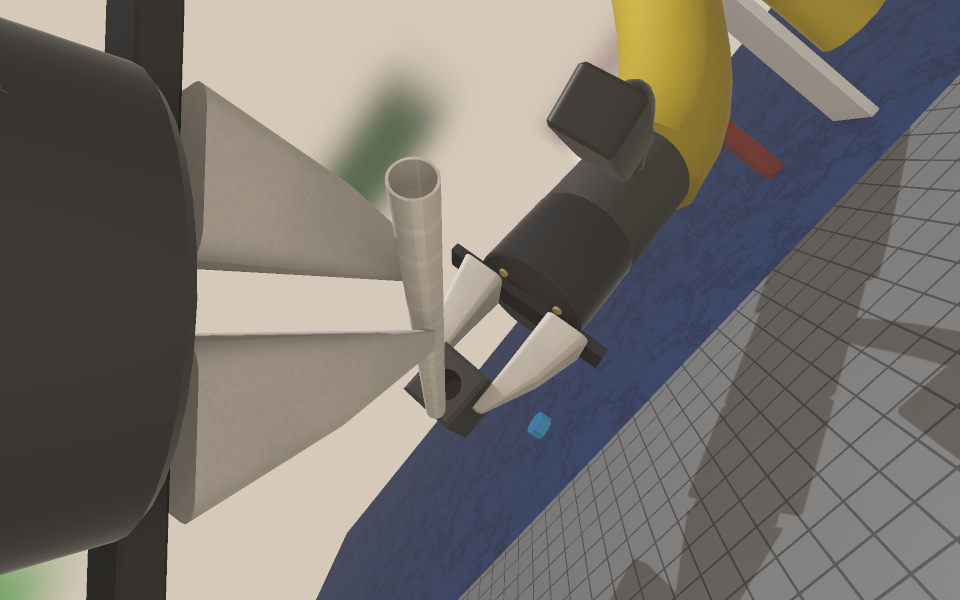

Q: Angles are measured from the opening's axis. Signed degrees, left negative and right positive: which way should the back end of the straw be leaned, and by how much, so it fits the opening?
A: -9°
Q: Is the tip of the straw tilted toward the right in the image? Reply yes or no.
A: no
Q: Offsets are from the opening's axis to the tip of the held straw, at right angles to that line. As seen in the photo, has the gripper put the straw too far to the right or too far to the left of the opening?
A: It has put it too far to the left.
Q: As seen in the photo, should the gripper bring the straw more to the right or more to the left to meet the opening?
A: It should bring it more to the right.
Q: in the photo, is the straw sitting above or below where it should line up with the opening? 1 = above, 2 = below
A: 2
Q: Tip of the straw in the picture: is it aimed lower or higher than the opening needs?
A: lower
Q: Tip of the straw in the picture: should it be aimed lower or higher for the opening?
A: higher
